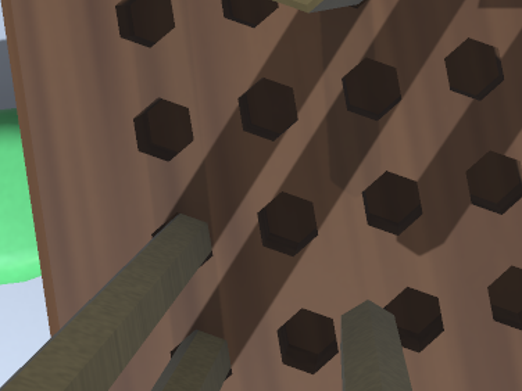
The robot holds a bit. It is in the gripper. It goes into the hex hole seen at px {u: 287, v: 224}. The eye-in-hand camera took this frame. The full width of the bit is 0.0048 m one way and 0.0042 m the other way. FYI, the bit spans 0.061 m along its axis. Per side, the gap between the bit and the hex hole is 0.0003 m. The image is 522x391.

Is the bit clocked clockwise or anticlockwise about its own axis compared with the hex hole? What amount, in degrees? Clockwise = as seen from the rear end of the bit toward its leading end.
12° clockwise
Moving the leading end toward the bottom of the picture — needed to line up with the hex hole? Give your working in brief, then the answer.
Leading end at [367, 330], hex hole at [287, 224]
Gap along the axis ≈ 7.2 mm
Pushed straight in, it lands at [369, 306]
Its miss has a component of 83.0 px toward the bottom of the picture
Scale that way ≈ 12.07 px/mm
Offset = 83.0 / 12.07 = 6.9 mm
=> No
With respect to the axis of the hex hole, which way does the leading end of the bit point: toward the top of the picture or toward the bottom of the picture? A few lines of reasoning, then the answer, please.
Leading end at [367, 330]
10 mm back along its center line: [372, 365]
If it were straight, that would be at [363, 370]
The difference has a component of 4.6 px toward the top of the picture
At about 14.73 px/mm, that's 4.6 / 14.73 = 0.3 mm
Its rear end leans asin(0.3 / 10) = 2° that way, so its leading end points toward the bottom of the picture
=> Down
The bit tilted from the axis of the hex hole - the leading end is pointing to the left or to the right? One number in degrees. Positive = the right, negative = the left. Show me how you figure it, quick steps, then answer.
Leading end at [367, 330]
10 mm back along its center line: [372, 365]
If it were straight, that would be at [363, 370]
The difference has a component of 8.8 px to the right
At about 14.16 px/mm, that's 8.8 / 14.16 = 0.6 mm
Its rear end leans asin(0.6 / 10) = 3° that way, so its leading end points to the left
=> -3
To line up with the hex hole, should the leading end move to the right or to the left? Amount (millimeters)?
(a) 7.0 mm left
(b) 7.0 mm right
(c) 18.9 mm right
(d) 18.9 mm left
a
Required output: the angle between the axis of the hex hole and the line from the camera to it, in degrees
12
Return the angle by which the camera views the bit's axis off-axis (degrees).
14
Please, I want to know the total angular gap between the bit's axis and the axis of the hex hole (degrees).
4
